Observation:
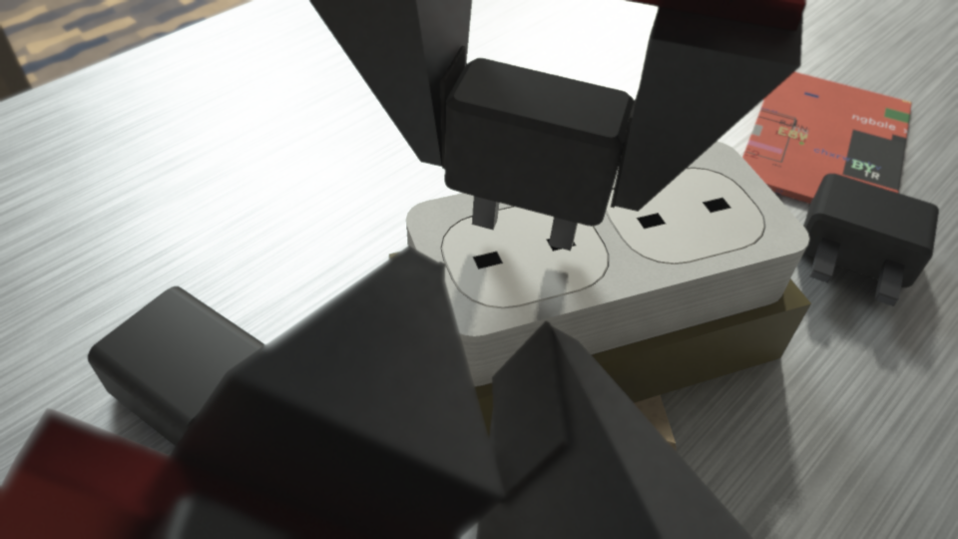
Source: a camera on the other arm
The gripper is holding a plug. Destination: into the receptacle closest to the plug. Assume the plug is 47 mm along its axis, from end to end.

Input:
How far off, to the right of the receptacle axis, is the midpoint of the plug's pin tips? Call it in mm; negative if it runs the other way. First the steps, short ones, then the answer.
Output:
Bottom at (522, 233), receptacle at (524, 251)
Gap along the axis ≈ 4.5 mm
Pushed straight in, it lands at (521, 245)
Its miss has a component of 4.1 px left
Scale that way ≈ 3.58 px/mm
Offset = 4.1 / 3.58 = 1.1 mm
Answer: -1.1
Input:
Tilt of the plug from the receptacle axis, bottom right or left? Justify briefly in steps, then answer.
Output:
Bottom at (522, 233)
30 mm back along its center line: (534, 151)
If it were straight, that would be at (530, 148)
The difference has a component of 4.1 px right
At about 4.07 px/mm, that's 4.1 / 4.07 = 1.0 mm
Its top leans asin(1.0 / 30) = 2° that way, so its bottom points left
Answer: Left
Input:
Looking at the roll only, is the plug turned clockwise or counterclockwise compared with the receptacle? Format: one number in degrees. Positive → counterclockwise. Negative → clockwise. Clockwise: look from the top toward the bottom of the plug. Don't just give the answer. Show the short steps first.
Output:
Across its bottom, its midline runs from (473, 220) to (572, 247)
Matched to the receptacle, that would run from (474, 244) to (569, 223)
So it's rolled about 37° clockwise
Answer: -37
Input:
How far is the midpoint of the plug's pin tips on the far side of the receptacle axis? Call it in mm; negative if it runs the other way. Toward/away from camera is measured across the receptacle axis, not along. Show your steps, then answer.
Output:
Bottom at (522, 233), receptacle at (524, 251)
Gap along the axis ≈ 4.5 mm
Pushed straight in, it lands at (521, 245)
Its miss has a component of 5.6 px to the far side
Scale that way ≈ 2.58 px/mm
Offset = 5.6 / 2.58 = 2.2 mm
Answer: 2.2
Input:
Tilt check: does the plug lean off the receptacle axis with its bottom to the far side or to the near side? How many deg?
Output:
2° to the far side
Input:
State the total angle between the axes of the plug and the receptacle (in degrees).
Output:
3
